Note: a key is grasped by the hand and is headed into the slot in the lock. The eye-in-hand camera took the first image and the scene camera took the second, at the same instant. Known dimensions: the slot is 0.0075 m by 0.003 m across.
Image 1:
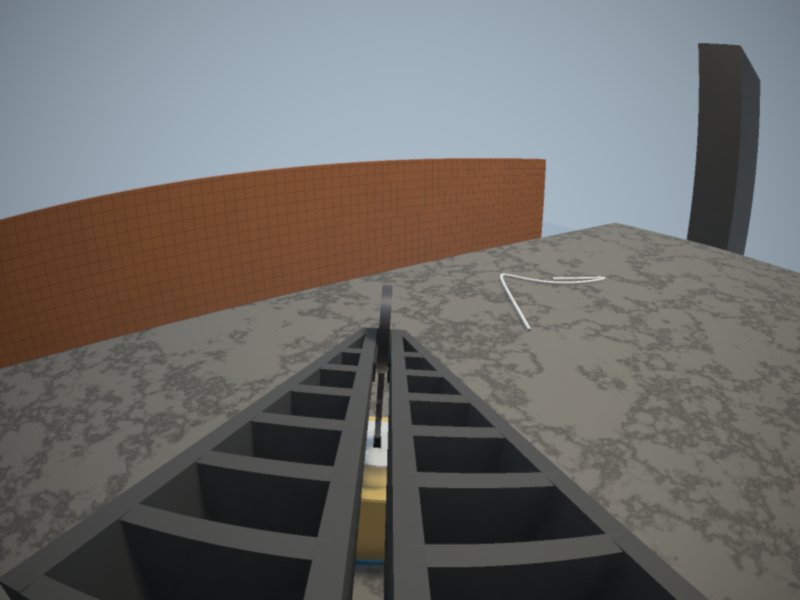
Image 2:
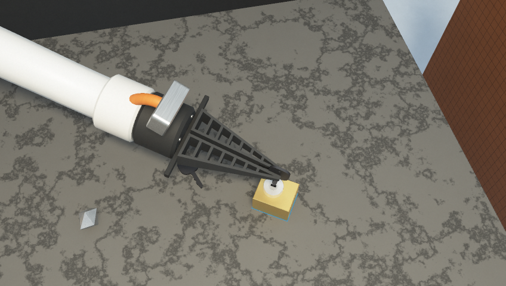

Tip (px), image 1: (377, 436)
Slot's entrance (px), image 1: (377, 441)
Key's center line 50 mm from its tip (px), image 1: (386, 303)
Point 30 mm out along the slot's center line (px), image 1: (383, 373)
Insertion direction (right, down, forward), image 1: [-0.10, 0.93, 0.36]
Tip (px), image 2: (273, 184)
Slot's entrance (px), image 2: (273, 185)
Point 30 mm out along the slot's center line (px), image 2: (274, 176)
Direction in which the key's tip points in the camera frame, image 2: [-0.14, 0.40, 0.90]
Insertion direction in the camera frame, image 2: [-0.01, 0.43, 0.90]
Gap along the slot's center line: 3.3 mm
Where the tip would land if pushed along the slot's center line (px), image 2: (273, 185)
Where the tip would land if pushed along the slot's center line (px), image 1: (376, 442)
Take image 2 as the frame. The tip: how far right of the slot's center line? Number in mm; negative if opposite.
-0.6
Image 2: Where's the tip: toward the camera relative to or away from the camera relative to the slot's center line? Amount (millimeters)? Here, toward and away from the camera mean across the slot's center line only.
Away, 0.4 mm
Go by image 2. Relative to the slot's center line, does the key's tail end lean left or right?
Right
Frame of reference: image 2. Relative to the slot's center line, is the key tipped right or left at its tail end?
Right
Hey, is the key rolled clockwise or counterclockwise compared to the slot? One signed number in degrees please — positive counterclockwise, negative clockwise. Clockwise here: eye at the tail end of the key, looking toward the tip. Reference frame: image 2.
-1
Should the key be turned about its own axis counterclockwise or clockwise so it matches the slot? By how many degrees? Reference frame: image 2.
Counterclockwise, 1°
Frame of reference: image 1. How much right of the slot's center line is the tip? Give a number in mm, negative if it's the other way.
-0.2
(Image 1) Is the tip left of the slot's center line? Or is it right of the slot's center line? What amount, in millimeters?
Left, 0.2 mm
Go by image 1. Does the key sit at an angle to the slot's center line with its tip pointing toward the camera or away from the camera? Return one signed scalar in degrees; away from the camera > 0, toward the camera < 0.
-7
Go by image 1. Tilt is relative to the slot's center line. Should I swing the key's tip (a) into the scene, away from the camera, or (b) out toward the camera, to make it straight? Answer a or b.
a
